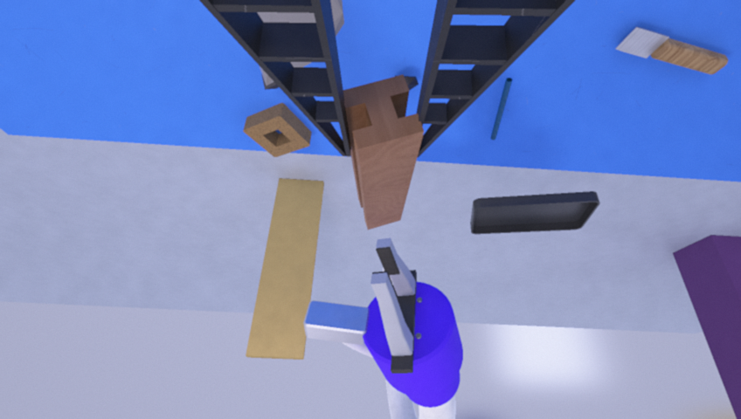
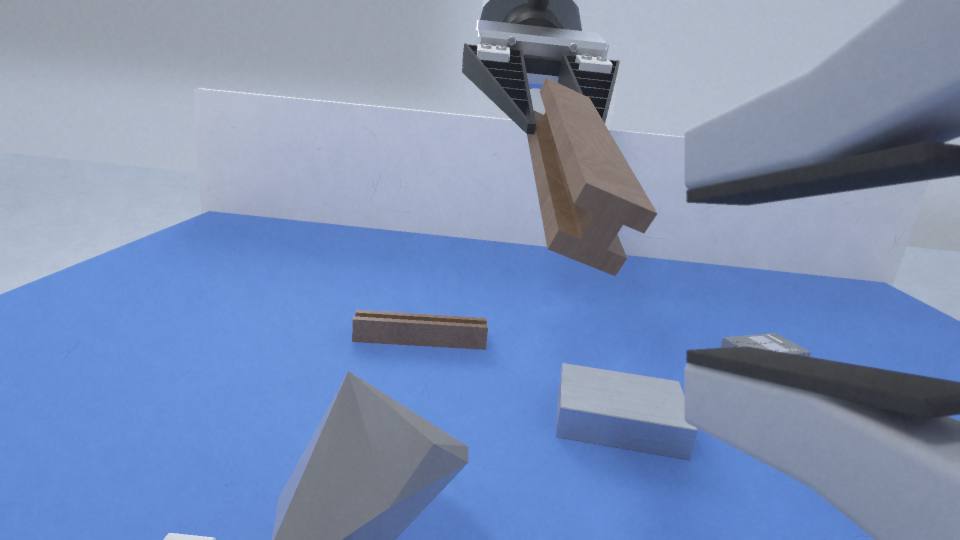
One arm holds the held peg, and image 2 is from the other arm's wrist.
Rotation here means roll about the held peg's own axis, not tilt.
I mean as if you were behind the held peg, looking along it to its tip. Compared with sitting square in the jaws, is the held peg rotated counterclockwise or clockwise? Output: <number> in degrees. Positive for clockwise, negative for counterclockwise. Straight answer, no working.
-18

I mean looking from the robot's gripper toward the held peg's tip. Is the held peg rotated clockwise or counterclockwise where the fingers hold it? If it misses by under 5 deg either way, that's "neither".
Counterclockwise

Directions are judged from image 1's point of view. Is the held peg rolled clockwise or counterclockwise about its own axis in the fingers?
Counterclockwise

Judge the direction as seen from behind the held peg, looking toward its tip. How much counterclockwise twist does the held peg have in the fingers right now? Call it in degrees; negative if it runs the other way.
18
